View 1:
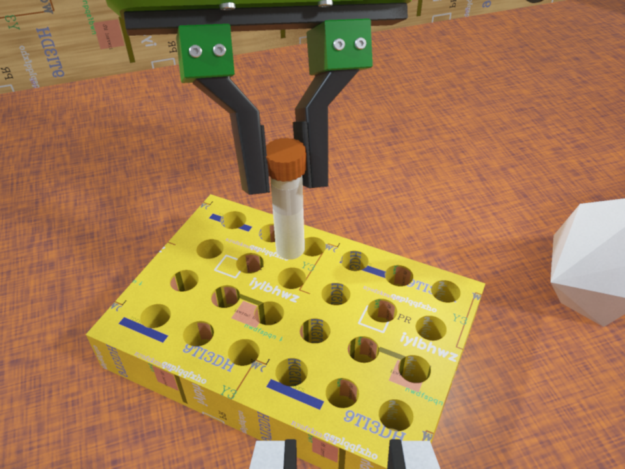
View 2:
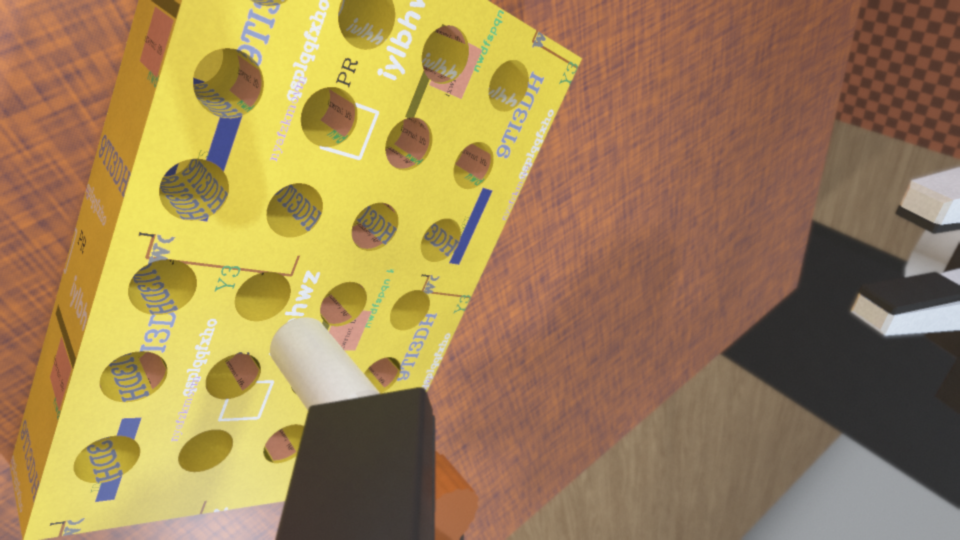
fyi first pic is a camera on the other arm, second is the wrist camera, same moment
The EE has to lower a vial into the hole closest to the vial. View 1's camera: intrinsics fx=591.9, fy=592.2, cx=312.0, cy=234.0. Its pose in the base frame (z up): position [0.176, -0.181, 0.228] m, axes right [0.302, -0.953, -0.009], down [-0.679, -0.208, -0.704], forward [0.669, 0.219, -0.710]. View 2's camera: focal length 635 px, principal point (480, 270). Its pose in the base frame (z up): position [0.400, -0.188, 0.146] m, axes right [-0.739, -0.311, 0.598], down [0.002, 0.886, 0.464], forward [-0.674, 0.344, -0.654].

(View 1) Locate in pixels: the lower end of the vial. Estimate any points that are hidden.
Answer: (290, 250)

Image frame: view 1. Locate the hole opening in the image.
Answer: (291, 278)

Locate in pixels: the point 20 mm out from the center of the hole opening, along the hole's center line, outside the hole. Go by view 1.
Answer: (290, 247)

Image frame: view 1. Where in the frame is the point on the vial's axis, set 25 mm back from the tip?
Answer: (287, 207)

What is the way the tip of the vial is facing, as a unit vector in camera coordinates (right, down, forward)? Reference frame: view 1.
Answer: [0.01, 0.70, 0.71]

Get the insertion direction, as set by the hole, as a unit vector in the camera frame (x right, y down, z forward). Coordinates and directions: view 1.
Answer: [0.01, 0.70, 0.71]

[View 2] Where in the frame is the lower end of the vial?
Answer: (296, 340)

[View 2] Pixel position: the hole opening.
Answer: (263, 296)

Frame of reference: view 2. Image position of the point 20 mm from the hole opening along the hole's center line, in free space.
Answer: (299, 344)

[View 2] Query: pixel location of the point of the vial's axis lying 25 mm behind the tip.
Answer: (352, 413)

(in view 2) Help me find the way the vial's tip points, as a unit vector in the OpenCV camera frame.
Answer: [-0.60, -0.47, 0.65]

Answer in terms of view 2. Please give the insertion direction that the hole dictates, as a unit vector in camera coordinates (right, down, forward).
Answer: [-0.60, -0.46, 0.65]

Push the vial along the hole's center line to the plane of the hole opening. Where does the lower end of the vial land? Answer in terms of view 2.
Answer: (263, 296)

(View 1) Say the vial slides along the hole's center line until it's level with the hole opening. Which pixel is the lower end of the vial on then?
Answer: (291, 278)

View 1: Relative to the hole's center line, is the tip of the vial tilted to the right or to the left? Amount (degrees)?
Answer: Right, 0.2°
